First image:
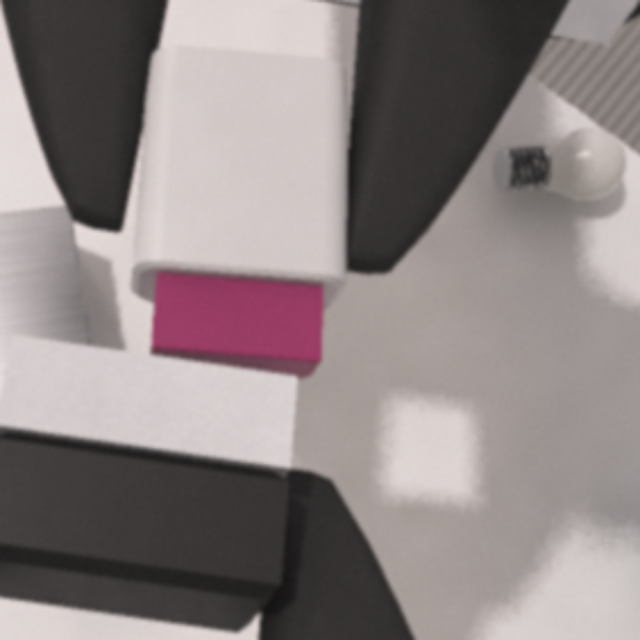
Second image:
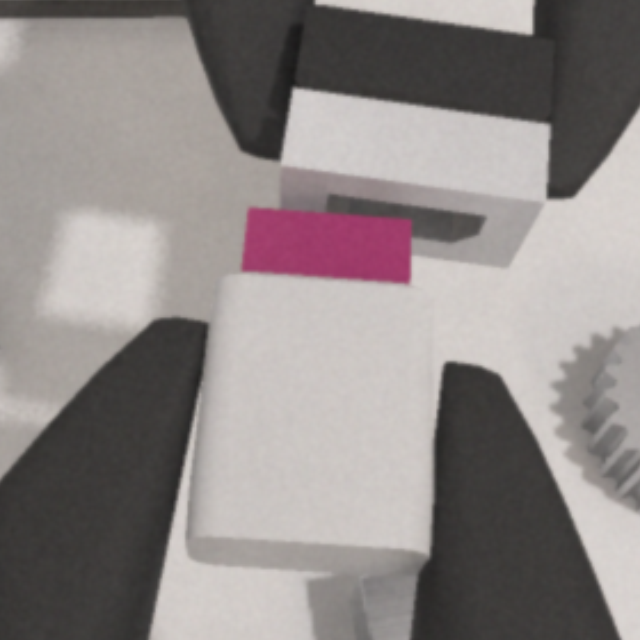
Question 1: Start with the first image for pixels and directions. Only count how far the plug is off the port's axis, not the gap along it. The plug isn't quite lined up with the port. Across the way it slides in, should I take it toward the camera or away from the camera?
away
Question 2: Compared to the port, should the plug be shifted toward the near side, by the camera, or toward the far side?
Toward the far side, 2 mm.
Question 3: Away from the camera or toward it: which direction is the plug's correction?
Away from the camera.
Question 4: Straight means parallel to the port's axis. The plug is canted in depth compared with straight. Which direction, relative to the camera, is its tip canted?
Away from the camera
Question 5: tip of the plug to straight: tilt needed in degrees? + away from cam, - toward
-7°
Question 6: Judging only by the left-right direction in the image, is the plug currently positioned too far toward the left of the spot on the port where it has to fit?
No
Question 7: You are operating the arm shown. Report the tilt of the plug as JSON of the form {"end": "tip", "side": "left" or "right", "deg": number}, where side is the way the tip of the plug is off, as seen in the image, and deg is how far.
{"end": "tip", "side": "right", "deg": 4}
